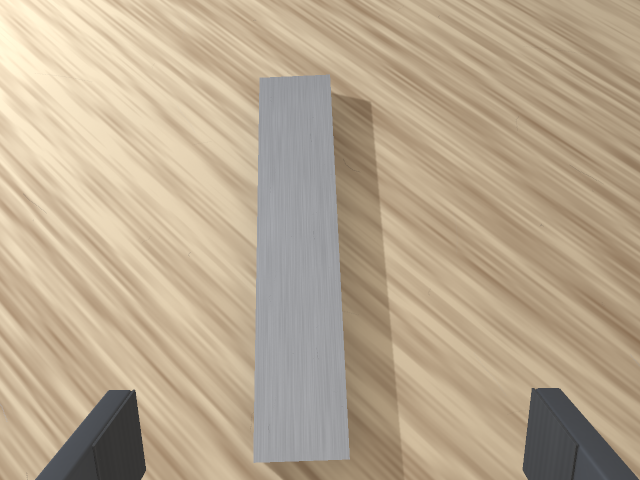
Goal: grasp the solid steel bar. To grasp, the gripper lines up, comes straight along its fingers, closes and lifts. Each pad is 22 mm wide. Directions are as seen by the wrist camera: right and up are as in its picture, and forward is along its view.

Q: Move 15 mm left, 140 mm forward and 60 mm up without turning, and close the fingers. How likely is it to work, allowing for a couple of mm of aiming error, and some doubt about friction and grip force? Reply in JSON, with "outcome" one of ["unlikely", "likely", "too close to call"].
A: {"outcome": "too close to call"}

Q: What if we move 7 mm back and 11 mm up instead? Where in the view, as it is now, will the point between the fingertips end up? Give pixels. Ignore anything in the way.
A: (333, 391)
